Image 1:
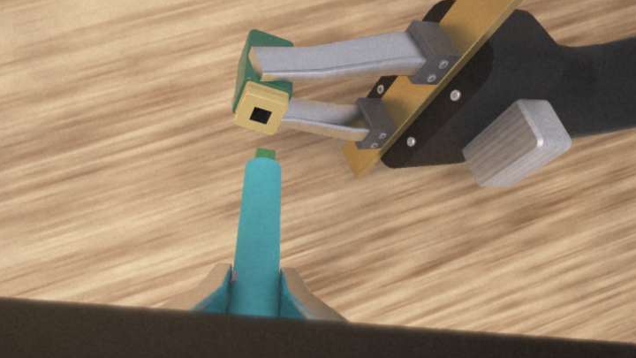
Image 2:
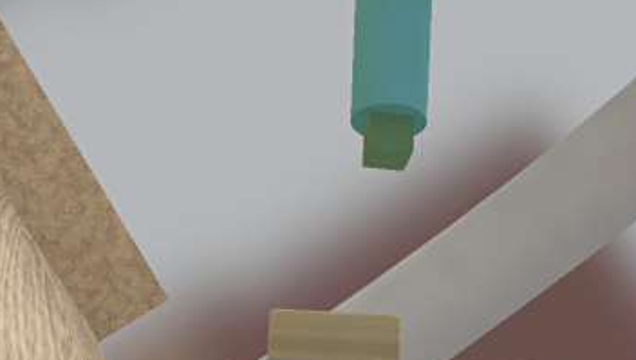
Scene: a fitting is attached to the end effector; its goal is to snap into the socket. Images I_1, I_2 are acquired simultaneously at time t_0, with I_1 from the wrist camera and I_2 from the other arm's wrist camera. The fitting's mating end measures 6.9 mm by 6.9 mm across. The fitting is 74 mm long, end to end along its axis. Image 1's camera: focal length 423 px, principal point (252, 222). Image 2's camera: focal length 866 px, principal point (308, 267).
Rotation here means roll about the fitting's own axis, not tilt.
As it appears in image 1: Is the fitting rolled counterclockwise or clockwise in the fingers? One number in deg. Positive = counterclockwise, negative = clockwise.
-10
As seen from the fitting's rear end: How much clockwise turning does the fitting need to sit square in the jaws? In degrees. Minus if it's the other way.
-10
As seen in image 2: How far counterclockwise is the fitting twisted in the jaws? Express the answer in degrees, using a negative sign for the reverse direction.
10
